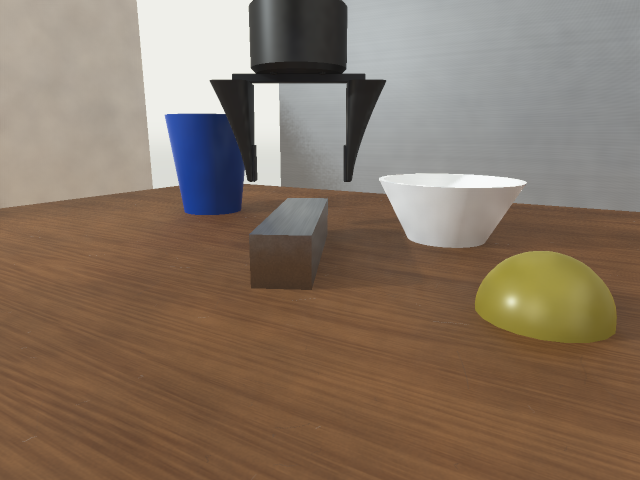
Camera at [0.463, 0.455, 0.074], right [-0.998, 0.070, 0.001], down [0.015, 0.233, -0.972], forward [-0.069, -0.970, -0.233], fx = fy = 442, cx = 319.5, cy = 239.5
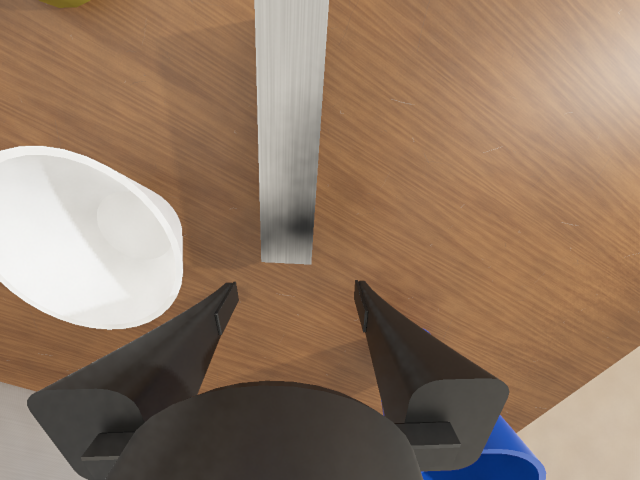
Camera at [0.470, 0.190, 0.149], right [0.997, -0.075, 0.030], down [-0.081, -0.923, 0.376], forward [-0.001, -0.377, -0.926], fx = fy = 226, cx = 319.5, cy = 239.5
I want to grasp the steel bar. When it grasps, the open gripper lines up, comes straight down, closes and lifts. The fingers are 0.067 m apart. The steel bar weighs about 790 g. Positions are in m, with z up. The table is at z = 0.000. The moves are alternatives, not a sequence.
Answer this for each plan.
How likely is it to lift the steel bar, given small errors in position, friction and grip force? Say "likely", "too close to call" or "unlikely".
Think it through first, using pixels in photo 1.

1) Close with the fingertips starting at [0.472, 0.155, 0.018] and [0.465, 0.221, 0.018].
Open fingertips: [275, 217] and [285, 239]
Their height above the table: 0.018 m
Way in: a finger hits the steel bar at [281, 203].
Answer: unlikely

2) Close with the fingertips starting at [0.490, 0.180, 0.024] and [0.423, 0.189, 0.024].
Open fingertips: [245, 216] and [352, 217]
Their height above the table: 0.024 m
Way in: clear.
The fingers overlap it by 0.004 m from their tips.
Width at the pads: 0.029 m
Once gripped, the pads press on it head-on.
Weight: about 790 g
Center of mass: [297, 234], 0.004 m horizontally from the middle of where it's gripped
The pads can hold that.
Answer: likely

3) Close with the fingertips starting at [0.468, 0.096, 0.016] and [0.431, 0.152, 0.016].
Open fingertips: [282, 206] and [335, 218]
Their height above the table: 0.016 m
Way in: clear.
The fingers overlap it by 0.011 m from their tips.
They meet a corner or a slope.
That's too steep for friction to hold.
Answer: unlikely

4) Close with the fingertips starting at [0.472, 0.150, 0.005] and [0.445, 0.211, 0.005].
Open fingertips: [275, 234] and [321, 256]
Their height above the table: 0.005 m
Way in: a finger hits the steel bar at [318, 220].
Answer: unlikely

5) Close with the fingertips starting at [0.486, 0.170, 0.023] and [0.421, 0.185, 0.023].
Open fingertips: [253, 214] and [356, 217]
Their height above the table: 0.023 m
Way in: clear.
The fingers overlap it by 0.004 m from their tips.
Width at the pads: 0.030 m
Once gripped, the pads press on it head-on.
Weight: about 790 g
Center of mass: [297, 234], 0.012 m horizontally from the middle of where it's gripped
The pads can hold that.
Answer: likely

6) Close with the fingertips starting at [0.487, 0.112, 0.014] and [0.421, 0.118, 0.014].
Open fingertips: [257, 211] and [343, 212]
Their height above the table: 0.014 m
Way in: clear.
Between the pads: nothing. They close 0.004 m to the side of it.
Answer: unlikely
